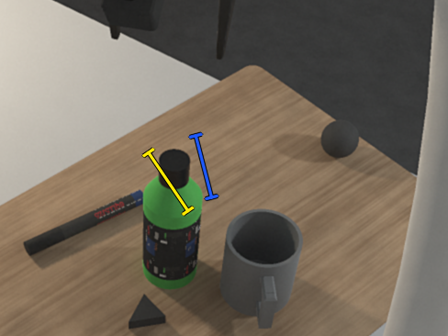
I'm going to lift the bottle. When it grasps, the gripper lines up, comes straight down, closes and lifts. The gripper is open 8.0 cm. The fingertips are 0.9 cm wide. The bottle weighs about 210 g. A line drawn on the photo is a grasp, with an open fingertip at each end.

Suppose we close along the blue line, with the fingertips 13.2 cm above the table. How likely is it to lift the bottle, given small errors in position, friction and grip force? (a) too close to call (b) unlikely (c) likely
b
